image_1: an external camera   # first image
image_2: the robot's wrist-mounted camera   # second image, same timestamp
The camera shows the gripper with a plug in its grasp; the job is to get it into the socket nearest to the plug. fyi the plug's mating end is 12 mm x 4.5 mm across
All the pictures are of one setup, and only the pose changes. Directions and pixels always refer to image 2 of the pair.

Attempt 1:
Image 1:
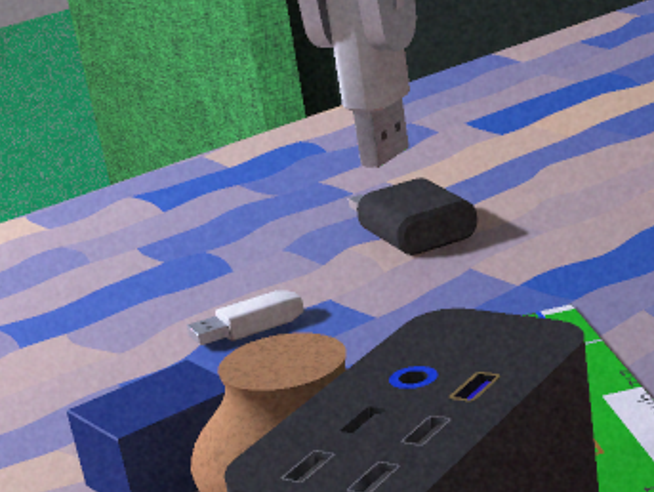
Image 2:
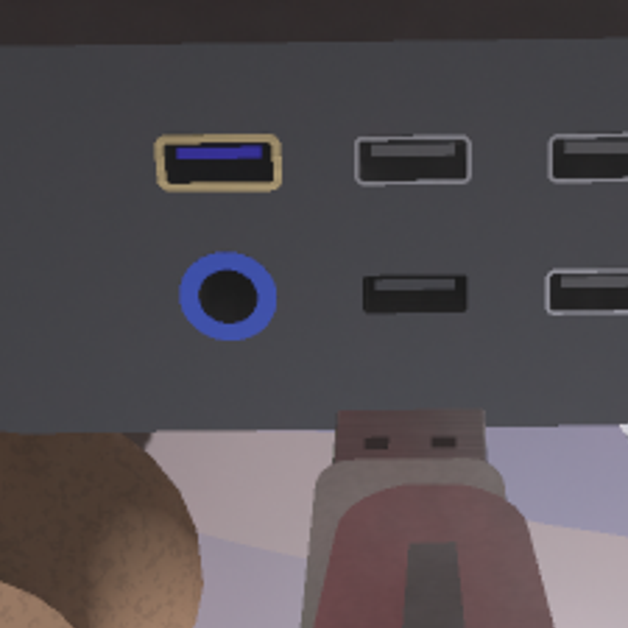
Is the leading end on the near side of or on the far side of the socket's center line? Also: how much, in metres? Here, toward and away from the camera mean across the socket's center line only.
0.0000 m
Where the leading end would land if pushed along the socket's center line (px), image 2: (412, 160)
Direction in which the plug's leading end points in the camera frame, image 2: [-0.01, -0.45, 0.89]

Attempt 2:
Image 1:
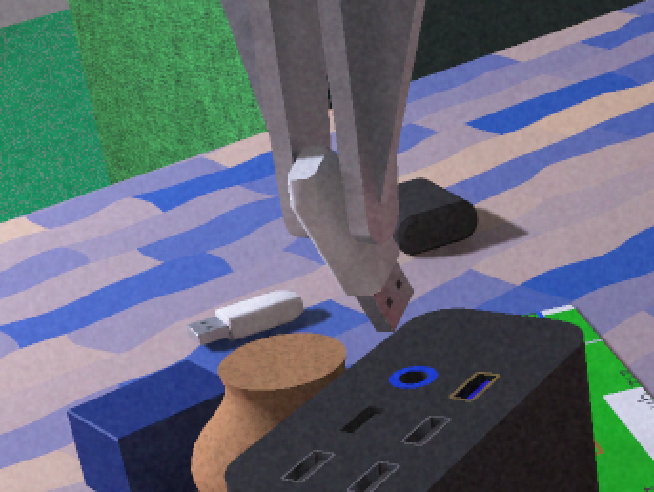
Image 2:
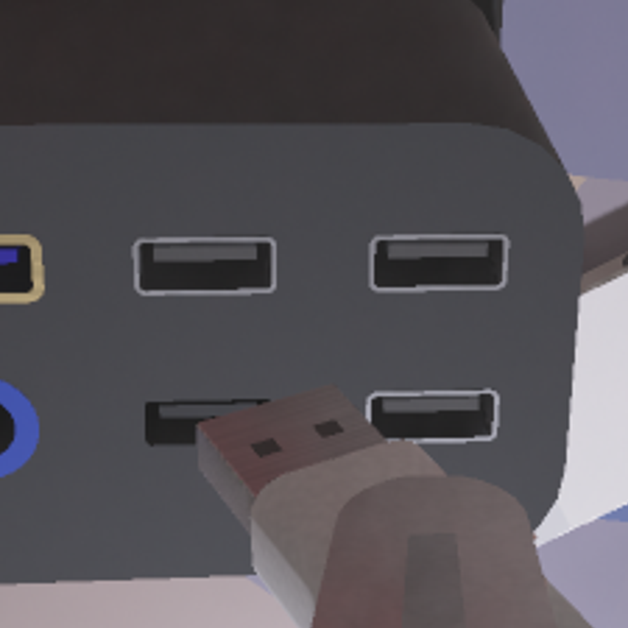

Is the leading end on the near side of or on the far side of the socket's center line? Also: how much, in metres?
0.0002 m to the far side
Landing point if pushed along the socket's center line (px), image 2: (254, 265)
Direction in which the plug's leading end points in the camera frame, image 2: [-0.50, -0.48, 0.72]

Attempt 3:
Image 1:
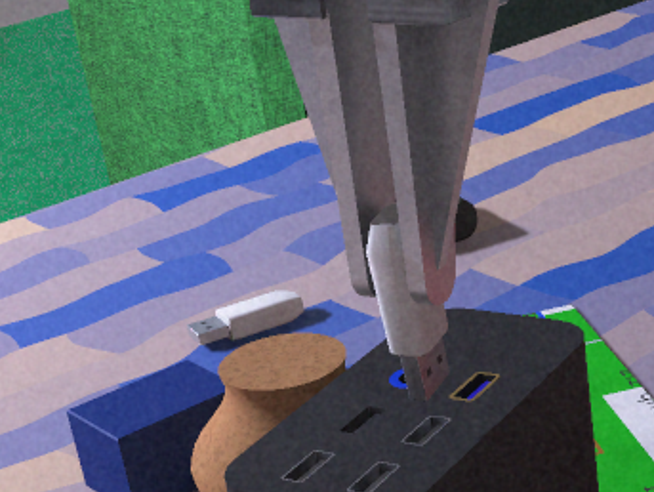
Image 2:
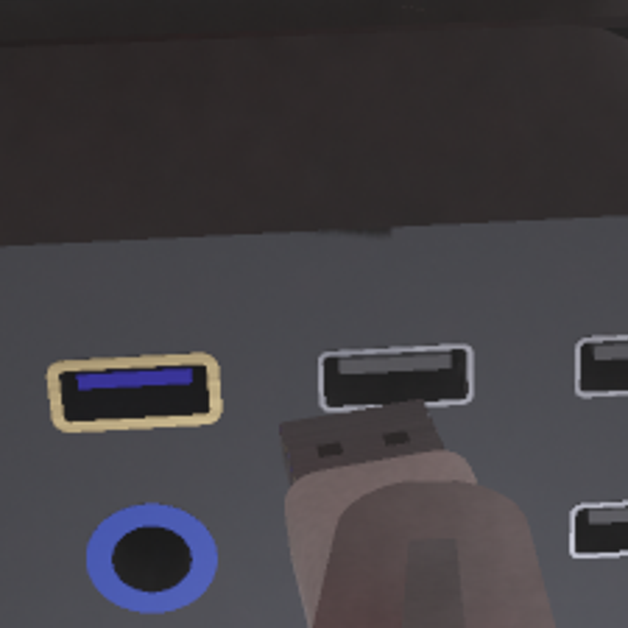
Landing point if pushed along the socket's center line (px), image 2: (347, 381)
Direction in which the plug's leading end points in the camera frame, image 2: [-0.21, -0.45, 0.87]

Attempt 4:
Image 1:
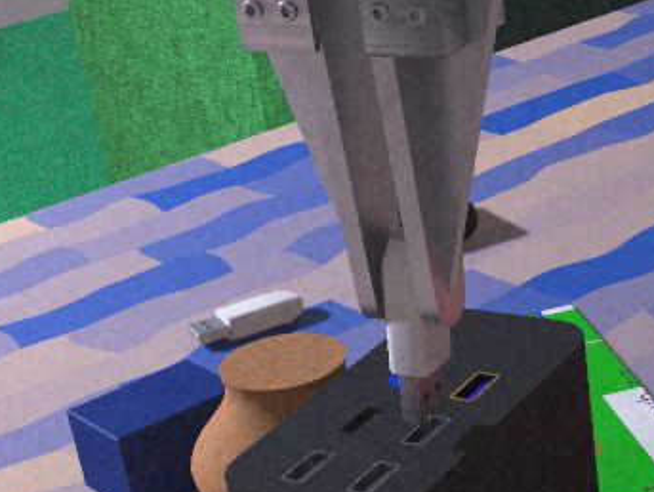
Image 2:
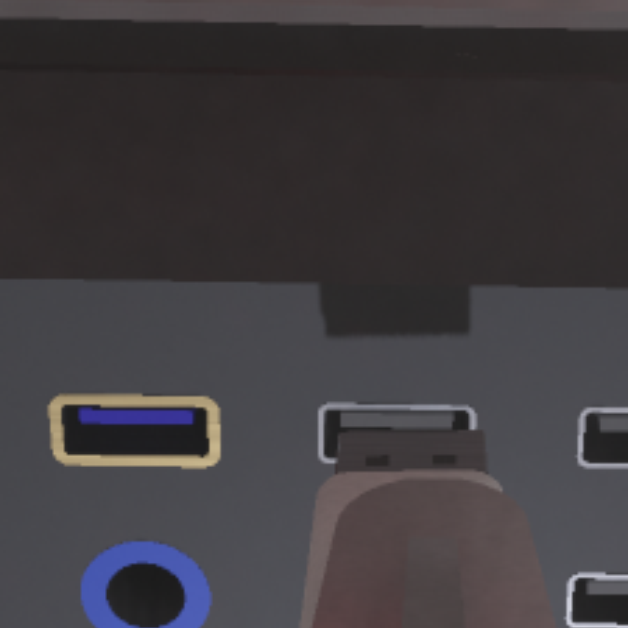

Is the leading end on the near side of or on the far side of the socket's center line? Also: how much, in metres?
0.0012 m to the near side
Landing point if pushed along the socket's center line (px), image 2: (412, 422)
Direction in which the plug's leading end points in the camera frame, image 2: [-0.01, -0.38, 0.92]
